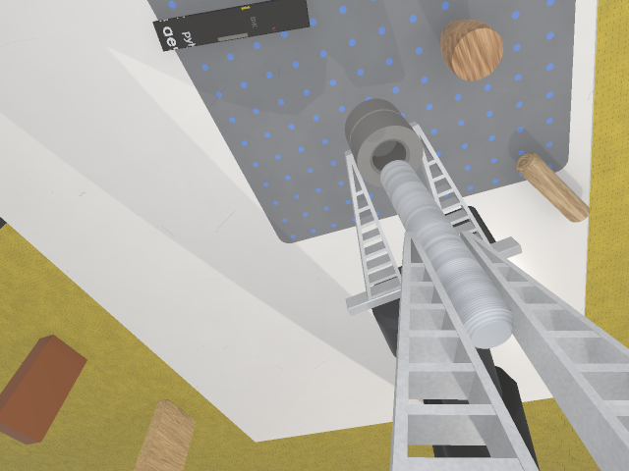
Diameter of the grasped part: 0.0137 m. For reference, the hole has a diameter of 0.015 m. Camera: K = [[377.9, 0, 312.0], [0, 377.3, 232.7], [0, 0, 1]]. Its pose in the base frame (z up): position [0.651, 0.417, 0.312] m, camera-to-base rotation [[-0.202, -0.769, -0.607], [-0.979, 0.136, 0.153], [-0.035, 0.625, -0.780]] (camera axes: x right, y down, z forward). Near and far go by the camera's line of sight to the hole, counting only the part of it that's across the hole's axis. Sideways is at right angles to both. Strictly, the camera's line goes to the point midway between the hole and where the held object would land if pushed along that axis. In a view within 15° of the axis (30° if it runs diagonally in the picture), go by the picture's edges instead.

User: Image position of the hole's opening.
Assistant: (390, 158)
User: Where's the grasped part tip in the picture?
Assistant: (394, 172)
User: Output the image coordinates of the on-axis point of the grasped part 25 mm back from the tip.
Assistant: (412, 202)
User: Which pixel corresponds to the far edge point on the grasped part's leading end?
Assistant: (399, 181)
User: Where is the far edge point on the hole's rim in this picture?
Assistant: (397, 170)
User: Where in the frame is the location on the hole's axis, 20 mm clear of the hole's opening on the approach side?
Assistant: (402, 180)
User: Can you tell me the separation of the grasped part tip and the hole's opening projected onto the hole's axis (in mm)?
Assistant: 9.1
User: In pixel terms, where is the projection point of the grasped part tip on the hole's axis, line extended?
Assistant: (395, 167)
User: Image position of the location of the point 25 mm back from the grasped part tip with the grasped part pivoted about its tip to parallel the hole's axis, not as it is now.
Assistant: (412, 204)
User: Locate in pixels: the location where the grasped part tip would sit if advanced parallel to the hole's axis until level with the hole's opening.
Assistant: (389, 163)
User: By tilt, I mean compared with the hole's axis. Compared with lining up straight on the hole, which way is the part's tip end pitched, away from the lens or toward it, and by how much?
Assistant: Away from the lens, 1.6°
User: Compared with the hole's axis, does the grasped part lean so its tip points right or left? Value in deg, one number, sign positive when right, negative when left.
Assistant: -1.1
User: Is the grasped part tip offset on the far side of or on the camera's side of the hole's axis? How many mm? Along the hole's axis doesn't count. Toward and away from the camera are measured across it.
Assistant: 2.3 mm to the far side
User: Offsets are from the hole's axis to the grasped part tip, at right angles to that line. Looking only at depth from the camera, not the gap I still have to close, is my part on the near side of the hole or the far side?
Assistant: It's on the far side.
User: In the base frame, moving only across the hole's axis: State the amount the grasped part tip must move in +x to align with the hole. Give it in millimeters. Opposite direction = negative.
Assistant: 2.6
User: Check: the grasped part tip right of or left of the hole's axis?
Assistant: left
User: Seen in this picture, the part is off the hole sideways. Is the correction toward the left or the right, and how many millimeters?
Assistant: Toward the right, 1.3 mm
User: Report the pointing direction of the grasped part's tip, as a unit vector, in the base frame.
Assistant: [-0.04, 0.13, -0.99]
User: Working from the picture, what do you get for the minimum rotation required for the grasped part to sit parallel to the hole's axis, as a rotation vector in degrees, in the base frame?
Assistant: [-1, -2, 0]
